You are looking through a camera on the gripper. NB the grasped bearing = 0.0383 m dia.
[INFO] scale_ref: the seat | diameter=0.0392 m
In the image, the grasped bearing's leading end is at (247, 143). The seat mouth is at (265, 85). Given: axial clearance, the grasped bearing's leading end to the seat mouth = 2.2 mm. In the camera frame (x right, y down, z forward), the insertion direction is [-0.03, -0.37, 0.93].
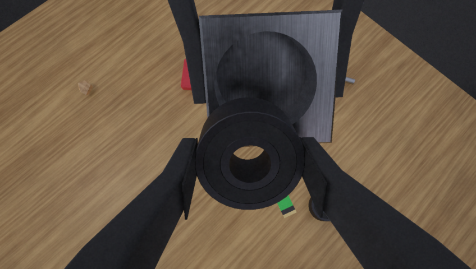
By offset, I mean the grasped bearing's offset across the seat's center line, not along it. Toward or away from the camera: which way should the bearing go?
Toward the camera
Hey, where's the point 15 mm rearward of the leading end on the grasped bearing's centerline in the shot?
(249, 160)
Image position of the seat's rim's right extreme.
(316, 72)
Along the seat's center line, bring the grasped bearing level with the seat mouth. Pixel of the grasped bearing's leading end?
(247, 141)
